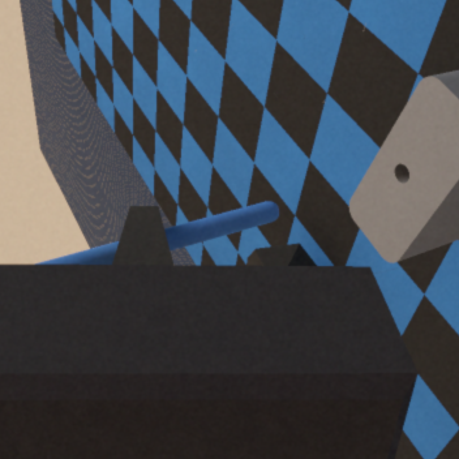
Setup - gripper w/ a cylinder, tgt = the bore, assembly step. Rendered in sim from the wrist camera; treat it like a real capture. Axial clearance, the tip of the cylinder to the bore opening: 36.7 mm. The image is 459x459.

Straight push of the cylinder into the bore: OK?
Yes. It's lined up and straight, so slide it straight in.
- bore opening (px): (401, 173)
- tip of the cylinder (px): (277, 209)
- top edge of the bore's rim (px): (398, 164)
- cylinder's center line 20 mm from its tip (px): (196, 231)
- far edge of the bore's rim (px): (395, 175)
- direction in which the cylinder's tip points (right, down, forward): [0.88, -0.20, 0.43]
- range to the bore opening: 17.4 cm
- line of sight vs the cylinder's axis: 58 degrees
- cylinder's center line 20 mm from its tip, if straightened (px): (197, 232)
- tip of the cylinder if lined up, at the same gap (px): (277, 209)
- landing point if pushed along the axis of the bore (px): (401, 173)
